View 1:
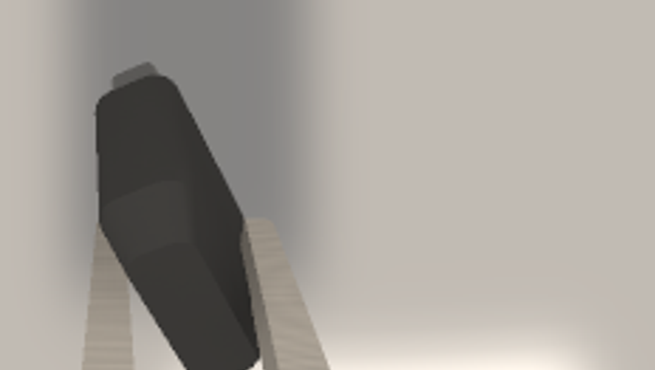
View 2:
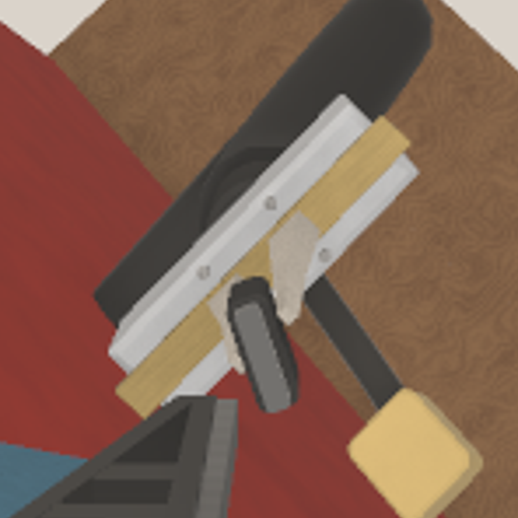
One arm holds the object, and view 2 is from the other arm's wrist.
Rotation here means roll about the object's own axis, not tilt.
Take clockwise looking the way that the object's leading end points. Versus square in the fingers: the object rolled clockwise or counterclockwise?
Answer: counterclockwise
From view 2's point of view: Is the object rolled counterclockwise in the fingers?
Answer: no
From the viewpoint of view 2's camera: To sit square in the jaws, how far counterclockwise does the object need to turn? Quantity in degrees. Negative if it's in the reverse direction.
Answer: 26.7
